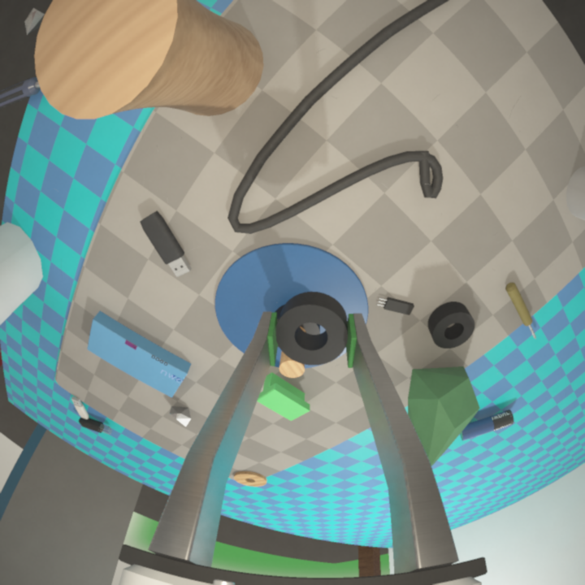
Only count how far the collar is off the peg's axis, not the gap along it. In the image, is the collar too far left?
No

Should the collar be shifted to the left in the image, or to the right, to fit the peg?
It should be shifted to the left.

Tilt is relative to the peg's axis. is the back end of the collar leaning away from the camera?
no

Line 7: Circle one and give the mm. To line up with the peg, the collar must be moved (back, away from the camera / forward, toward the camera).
Back, away from the camera, 41.7 mm

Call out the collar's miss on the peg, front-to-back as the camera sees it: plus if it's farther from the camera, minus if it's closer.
-41.7 mm

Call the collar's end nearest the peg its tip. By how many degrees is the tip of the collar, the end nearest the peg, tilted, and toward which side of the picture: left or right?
5° to the right
